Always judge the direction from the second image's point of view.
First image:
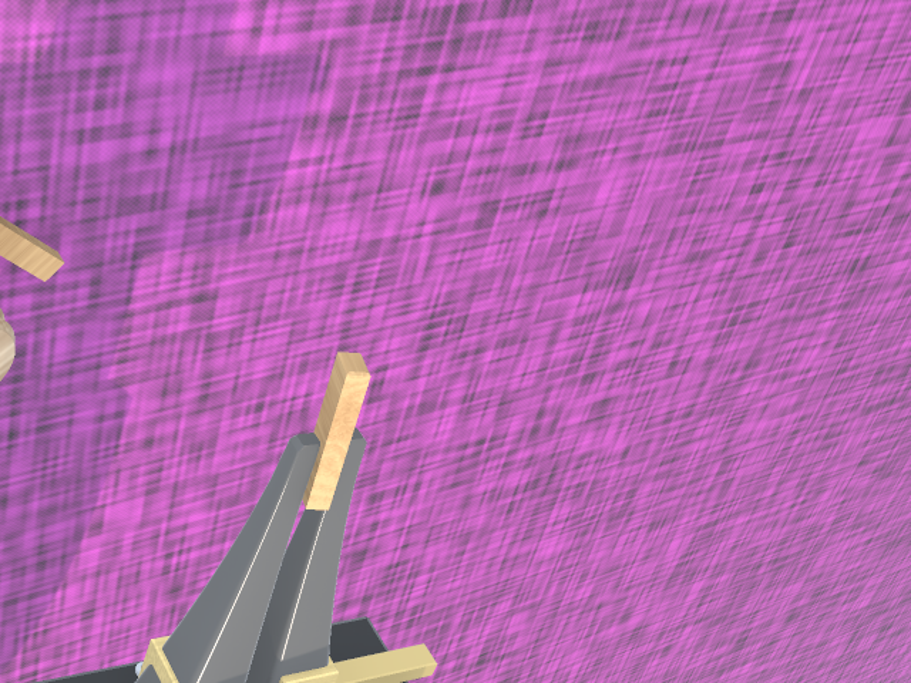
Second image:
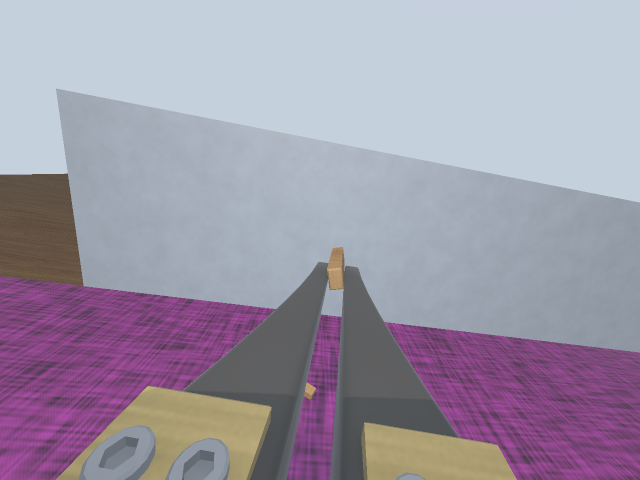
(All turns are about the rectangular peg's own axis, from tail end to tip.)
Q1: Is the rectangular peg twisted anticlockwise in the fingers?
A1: Yes
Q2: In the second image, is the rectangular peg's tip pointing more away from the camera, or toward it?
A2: Away
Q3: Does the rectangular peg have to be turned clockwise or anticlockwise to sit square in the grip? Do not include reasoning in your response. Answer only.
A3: Clockwise
